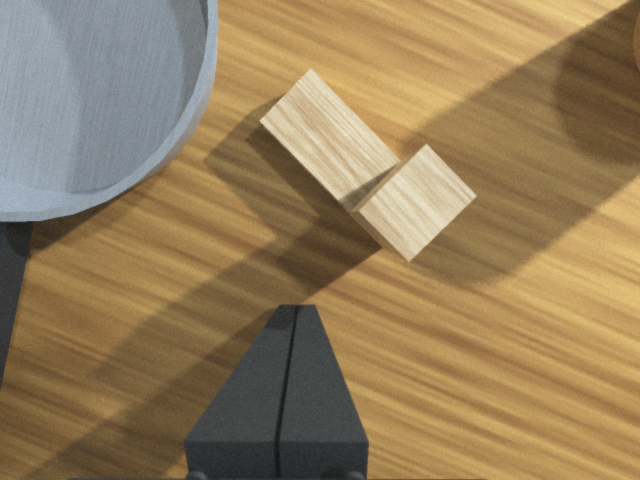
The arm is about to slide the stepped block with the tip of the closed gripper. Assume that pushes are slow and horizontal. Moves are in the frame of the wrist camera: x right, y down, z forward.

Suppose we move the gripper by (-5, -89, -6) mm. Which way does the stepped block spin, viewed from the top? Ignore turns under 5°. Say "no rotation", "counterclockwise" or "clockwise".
clockwise
